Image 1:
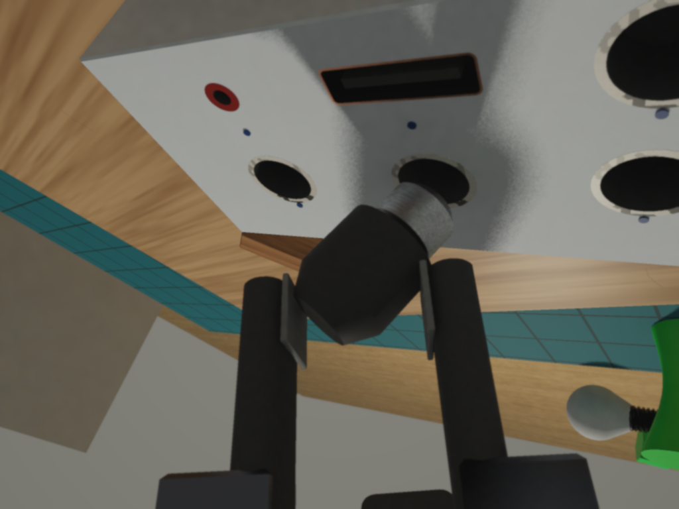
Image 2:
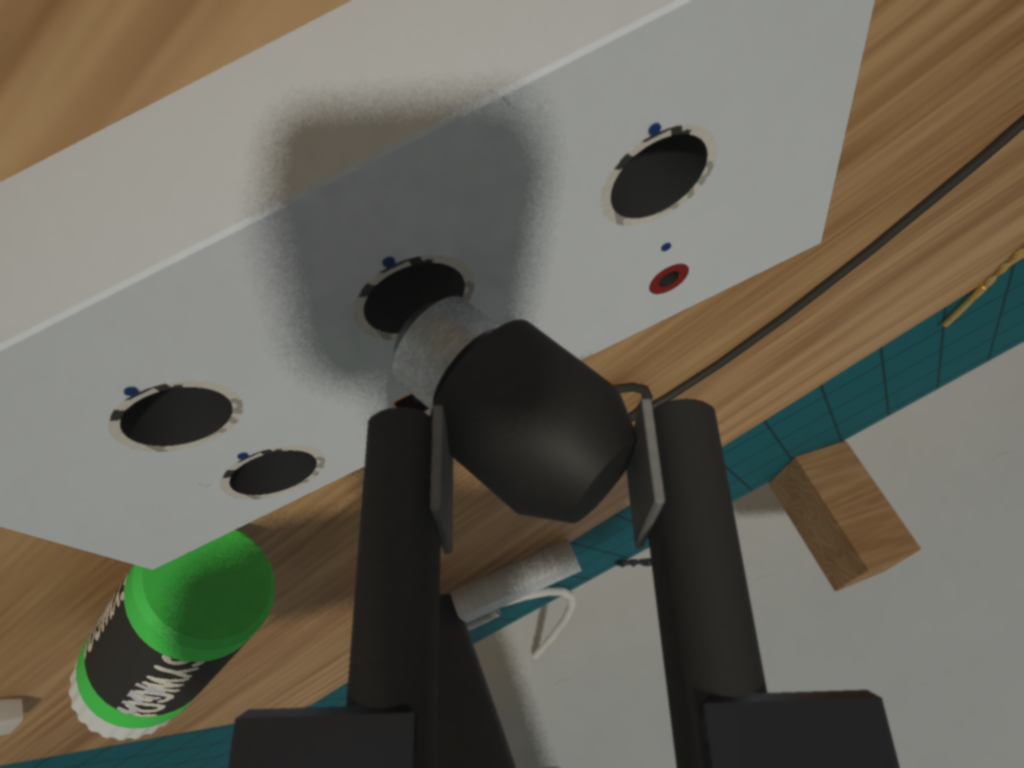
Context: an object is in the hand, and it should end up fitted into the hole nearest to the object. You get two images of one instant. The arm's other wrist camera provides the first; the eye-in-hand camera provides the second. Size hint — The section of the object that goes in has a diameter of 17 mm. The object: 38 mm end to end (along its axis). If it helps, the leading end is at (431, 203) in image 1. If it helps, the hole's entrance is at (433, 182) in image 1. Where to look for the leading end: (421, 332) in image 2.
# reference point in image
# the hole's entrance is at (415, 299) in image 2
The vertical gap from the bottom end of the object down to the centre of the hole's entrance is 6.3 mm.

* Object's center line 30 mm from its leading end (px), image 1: (344, 293)
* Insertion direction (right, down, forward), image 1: [0.31, -0.85, 0.42]
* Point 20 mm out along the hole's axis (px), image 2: (455, 397)
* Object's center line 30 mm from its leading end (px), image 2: (561, 446)
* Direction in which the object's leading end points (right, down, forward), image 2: [-0.73, -0.58, 0.35]
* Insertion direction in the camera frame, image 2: [-0.37, -0.80, 0.47]
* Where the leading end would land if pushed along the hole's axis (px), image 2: (409, 303)
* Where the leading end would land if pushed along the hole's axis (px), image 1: (437, 182)
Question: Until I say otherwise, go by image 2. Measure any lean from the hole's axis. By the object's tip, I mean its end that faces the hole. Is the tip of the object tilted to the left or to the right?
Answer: The tip is tilted to the left.
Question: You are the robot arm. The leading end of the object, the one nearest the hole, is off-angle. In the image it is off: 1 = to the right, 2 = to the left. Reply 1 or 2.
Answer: 2
